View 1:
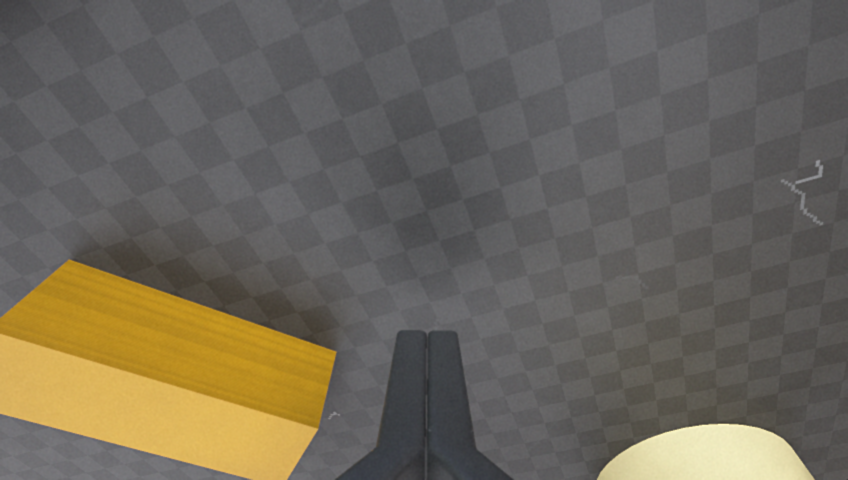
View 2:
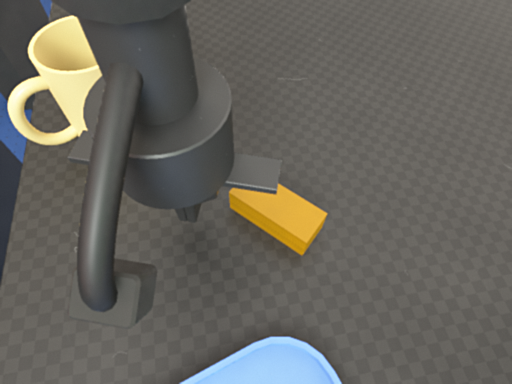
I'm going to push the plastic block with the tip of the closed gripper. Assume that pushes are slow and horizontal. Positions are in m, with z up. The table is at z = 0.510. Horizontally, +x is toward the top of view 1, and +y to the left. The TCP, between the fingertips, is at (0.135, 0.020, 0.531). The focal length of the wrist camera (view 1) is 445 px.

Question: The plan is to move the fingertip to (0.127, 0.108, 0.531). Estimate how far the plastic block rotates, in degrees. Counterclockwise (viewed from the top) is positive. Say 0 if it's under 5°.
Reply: 15

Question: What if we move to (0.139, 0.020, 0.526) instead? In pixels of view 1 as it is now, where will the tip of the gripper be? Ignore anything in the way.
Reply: (428, 331)

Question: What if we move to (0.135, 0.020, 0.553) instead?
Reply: (426, 448)

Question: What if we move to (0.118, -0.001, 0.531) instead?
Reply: (510, 406)
